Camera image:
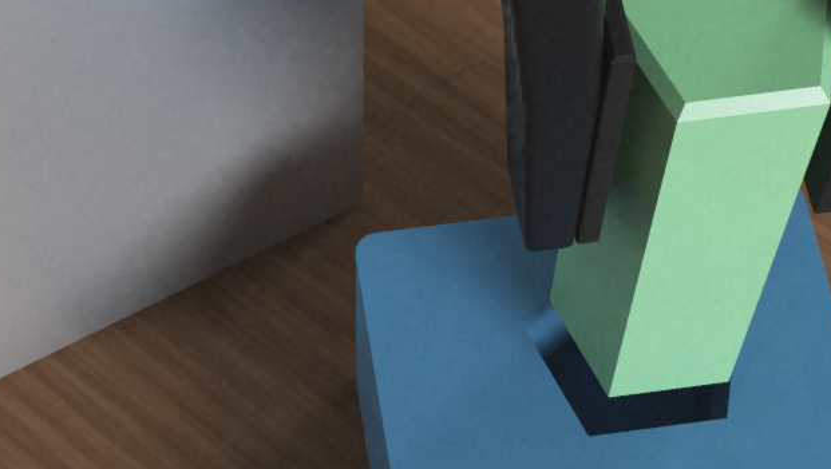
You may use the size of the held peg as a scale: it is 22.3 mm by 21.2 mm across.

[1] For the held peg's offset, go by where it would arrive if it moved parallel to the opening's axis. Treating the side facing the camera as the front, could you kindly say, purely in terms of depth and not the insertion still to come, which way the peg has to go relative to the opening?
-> Toward the front

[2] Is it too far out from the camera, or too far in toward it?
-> Too far out from the camera, 1 mm.

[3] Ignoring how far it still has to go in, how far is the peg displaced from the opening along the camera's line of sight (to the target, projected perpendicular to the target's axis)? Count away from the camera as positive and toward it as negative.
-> +1 mm

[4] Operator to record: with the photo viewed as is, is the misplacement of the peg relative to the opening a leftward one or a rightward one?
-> Rightward

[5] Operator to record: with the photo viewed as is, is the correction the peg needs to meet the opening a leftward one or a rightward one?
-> Leftward
